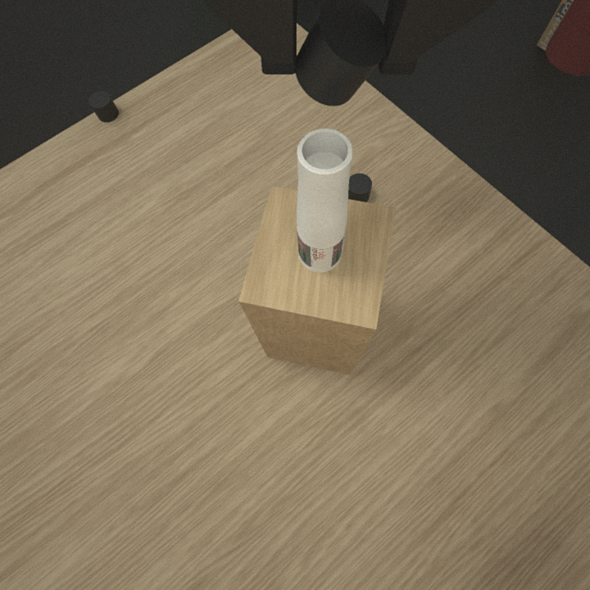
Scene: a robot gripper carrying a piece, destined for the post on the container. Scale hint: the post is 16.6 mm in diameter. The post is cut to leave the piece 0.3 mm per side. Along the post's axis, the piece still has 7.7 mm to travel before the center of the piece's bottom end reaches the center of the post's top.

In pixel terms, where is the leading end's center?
(325, 75)

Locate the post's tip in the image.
(324, 150)

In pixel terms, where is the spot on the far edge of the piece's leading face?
(328, 47)

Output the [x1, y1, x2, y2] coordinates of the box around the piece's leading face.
[294, 44, 355, 106]

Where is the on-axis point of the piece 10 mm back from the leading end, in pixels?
(340, 51)

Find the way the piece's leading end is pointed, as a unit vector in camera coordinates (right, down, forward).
[-0.35, 0.15, 0.93]

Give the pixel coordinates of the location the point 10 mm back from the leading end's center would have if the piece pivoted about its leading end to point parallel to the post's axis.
(326, 44)

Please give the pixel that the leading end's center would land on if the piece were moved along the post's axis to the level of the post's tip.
(324, 96)

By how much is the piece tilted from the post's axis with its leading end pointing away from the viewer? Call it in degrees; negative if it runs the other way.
9

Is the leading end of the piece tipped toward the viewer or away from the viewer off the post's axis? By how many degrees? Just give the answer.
9 degrees away

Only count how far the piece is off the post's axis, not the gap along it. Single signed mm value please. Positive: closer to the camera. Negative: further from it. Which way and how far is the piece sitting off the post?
-20.5

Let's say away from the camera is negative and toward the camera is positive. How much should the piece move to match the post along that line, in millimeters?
+20.5 mm

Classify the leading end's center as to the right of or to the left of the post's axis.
Left

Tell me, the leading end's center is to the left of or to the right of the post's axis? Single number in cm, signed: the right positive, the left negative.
-0.07

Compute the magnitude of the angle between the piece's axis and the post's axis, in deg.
25
